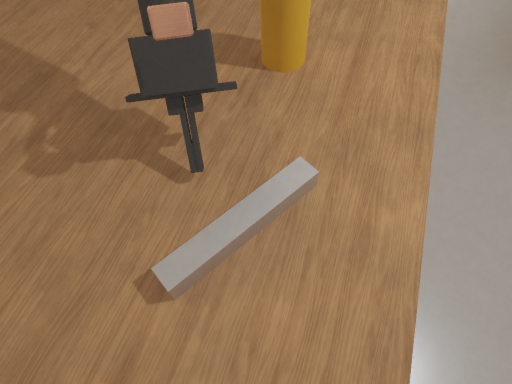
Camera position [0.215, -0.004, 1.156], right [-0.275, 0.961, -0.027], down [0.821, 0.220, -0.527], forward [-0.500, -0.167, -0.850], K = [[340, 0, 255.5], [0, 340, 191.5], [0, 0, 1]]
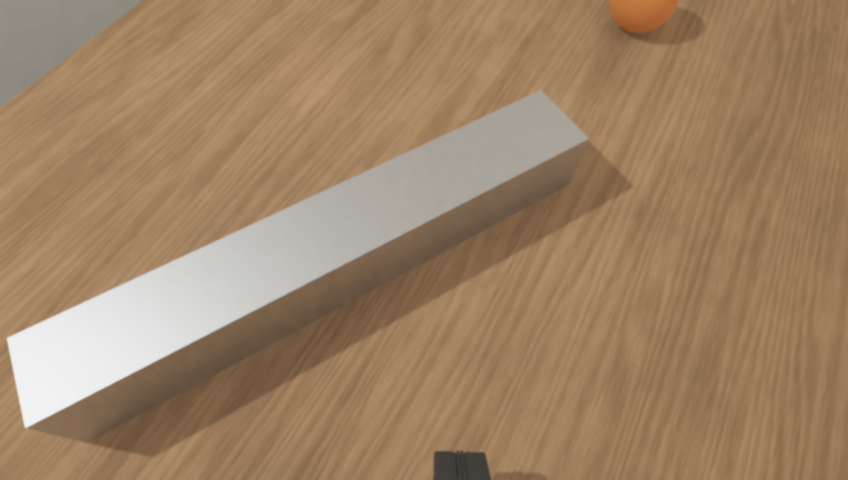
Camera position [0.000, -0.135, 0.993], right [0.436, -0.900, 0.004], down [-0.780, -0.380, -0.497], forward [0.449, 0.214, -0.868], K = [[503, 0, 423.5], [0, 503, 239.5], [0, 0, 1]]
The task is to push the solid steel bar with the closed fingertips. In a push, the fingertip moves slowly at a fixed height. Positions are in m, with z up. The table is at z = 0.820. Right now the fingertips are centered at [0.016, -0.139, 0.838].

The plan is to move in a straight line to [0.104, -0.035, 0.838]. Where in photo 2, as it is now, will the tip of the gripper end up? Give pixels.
[310, 136]

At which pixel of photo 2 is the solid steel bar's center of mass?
[338, 247]

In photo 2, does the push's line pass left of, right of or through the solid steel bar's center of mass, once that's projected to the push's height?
Right of it

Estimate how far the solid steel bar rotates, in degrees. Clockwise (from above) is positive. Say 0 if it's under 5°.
-33

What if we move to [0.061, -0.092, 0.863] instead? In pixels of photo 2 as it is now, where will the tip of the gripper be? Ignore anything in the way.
[378, 243]
